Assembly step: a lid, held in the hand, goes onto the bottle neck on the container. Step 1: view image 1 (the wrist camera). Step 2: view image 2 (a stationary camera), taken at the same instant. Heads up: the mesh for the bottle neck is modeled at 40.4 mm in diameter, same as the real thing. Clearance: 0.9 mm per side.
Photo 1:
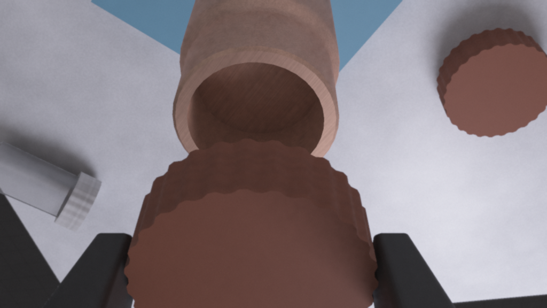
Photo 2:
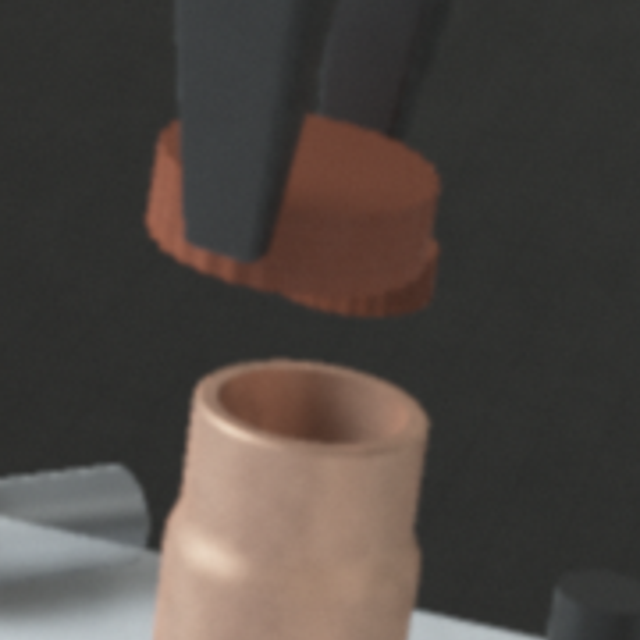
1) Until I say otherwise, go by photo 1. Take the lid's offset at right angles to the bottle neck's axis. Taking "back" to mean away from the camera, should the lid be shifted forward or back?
forward
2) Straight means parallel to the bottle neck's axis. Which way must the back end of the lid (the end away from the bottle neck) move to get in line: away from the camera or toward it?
Away from the camera
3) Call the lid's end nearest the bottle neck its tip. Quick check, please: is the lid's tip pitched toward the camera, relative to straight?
No
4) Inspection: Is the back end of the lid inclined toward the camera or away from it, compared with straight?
The back end is inclined 3° toward the camera.
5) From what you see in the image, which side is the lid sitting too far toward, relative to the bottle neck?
The right
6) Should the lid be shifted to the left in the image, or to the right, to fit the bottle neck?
It should be shifted to the left.
